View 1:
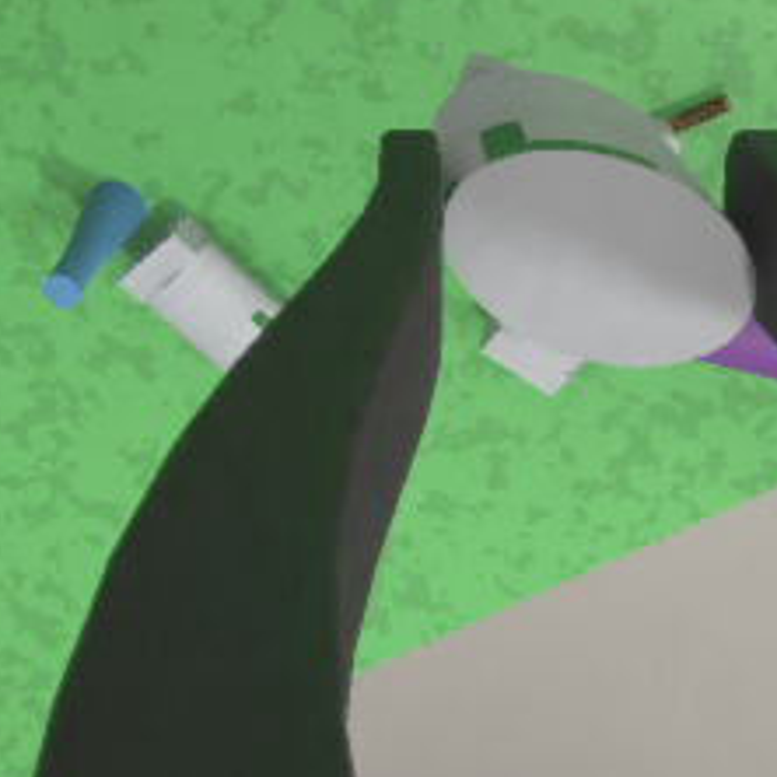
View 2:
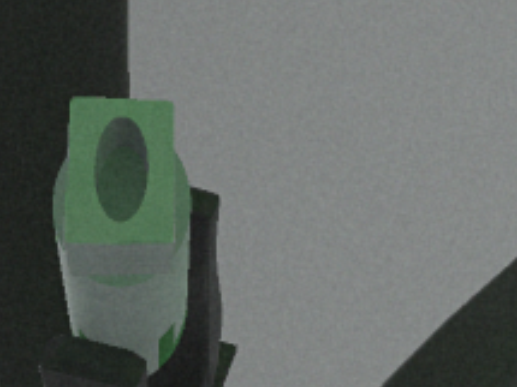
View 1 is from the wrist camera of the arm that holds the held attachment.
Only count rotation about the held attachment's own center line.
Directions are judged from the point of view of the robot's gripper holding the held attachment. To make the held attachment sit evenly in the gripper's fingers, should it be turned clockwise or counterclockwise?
counterclockwise
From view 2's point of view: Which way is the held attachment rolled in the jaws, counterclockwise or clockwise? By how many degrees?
20° counterclockwise
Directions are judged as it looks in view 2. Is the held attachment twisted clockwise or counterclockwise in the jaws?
counterclockwise
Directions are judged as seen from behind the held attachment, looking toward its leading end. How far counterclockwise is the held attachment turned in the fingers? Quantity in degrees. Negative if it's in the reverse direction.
-20
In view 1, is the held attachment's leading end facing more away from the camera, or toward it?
away
